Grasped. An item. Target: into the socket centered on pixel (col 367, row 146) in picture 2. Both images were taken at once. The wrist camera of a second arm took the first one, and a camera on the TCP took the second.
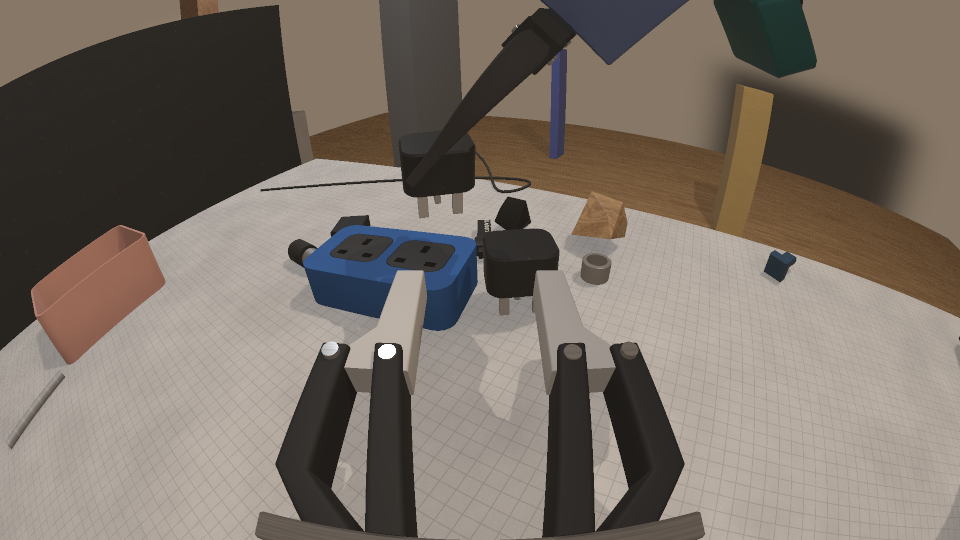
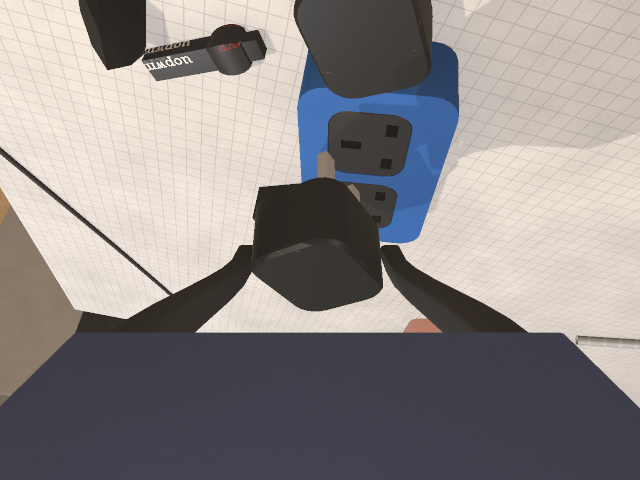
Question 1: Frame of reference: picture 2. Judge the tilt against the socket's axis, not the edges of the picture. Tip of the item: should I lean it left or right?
Right.
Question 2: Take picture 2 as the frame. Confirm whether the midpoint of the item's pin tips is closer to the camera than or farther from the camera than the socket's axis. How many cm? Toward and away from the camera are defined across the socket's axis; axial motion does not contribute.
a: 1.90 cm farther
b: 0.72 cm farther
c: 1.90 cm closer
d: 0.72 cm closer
d
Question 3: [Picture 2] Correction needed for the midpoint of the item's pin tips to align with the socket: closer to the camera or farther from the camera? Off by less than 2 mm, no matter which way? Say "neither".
Farther
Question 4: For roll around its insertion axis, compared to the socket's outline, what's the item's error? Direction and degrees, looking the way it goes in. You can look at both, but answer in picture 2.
Counterclockwise 30°
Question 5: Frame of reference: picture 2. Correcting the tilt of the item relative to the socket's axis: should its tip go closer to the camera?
Yes
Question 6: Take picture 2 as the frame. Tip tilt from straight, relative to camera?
5° away from the camera.
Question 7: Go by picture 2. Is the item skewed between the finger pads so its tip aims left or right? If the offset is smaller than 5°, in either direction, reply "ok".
ok
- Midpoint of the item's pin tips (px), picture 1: (438, 206)
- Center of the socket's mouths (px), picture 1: (420, 254)
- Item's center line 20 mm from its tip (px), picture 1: (437, 180)
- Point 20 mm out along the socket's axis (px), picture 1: (417, 228)
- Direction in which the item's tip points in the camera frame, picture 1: [-0.02, 0.75, 0.67]
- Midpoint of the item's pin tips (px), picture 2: (319, 181)
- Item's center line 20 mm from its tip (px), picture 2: (319, 220)
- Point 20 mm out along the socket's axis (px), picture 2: (364, 182)
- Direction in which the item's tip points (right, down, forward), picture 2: [0.00, -0.83, 0.56]
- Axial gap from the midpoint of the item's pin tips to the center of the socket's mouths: 2.76 cm
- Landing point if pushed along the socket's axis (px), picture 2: (326, 130)
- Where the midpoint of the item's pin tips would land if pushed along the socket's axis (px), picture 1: (442, 243)
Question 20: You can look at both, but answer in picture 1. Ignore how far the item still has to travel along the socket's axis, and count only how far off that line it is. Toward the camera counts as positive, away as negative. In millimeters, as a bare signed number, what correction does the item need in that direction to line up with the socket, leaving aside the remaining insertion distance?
12.9
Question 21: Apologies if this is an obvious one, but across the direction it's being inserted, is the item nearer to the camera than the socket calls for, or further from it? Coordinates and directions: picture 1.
further
